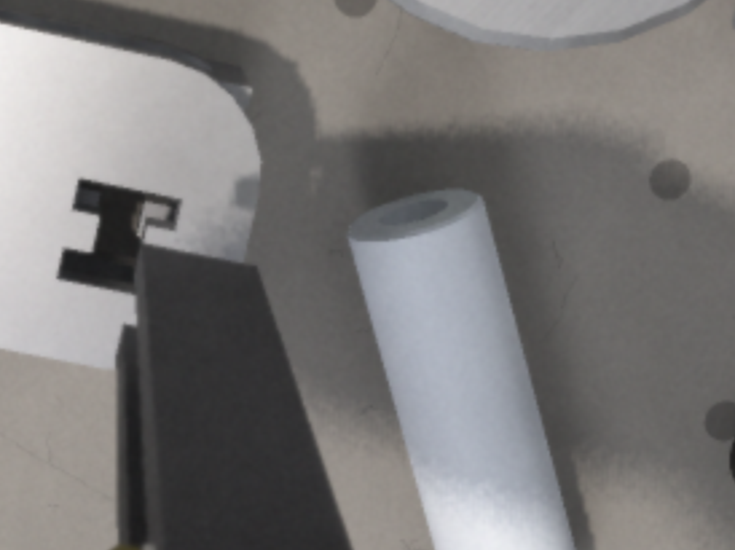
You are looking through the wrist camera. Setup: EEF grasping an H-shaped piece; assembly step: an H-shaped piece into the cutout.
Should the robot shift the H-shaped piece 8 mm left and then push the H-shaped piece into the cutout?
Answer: Yes. It's already straight, so go ahead.
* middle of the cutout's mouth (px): [119, 239]
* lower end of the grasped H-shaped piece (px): [186, 310]
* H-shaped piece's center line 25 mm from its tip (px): [197, 380]
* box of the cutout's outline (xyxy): [58, 178, 179, 299]
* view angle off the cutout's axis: 14°
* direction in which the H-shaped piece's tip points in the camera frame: [-0.08, -0.14, 0.99]
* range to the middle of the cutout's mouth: 22.7 cm
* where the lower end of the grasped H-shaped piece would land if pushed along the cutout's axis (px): [175, 240]
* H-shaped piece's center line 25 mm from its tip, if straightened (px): [197, 380]
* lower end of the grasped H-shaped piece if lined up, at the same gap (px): [120, 309]
